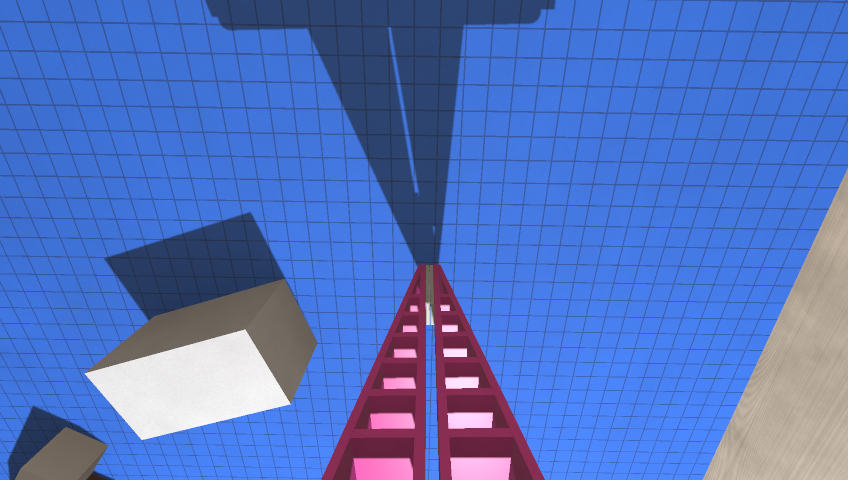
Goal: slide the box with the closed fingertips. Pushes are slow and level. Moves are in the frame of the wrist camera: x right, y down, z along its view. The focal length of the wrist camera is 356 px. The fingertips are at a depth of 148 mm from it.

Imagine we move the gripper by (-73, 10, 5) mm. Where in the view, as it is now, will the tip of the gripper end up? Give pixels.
(259, 296)

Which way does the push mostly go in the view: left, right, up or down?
left

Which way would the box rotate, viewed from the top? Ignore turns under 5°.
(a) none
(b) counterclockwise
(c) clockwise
b

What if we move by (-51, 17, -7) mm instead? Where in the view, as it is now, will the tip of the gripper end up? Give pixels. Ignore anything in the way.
(300, 319)

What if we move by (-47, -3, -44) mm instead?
(269, 278)

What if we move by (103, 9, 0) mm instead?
(676, 294)
